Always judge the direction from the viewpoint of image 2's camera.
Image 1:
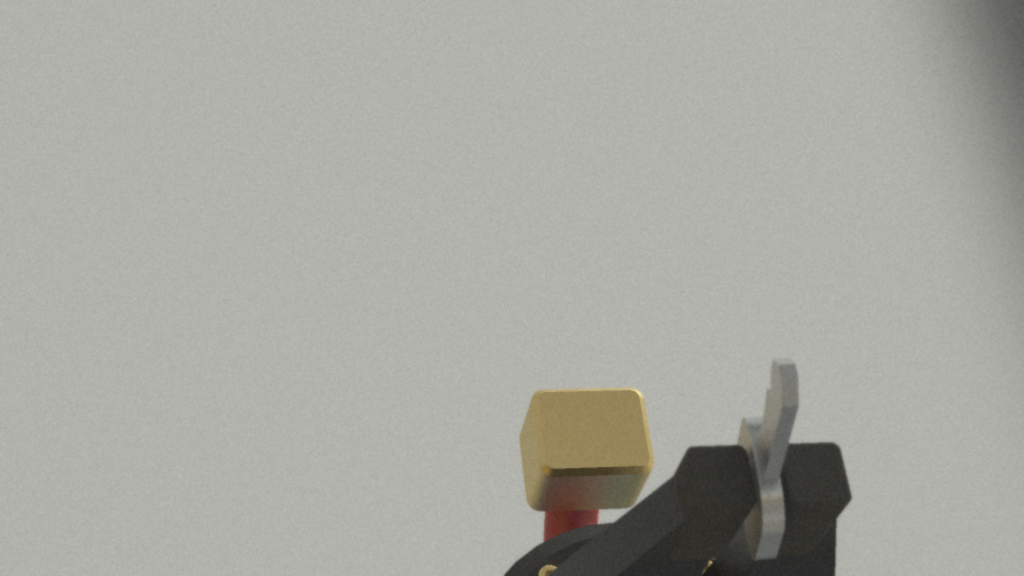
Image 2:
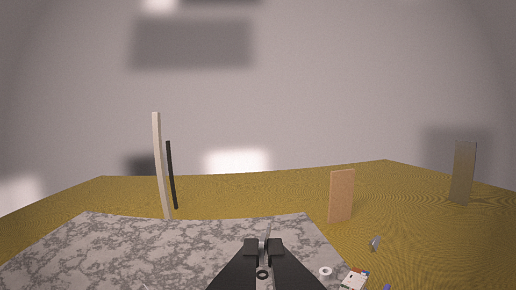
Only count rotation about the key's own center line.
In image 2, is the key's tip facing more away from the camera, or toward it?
Away
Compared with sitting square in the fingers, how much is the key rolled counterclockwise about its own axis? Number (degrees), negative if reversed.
1
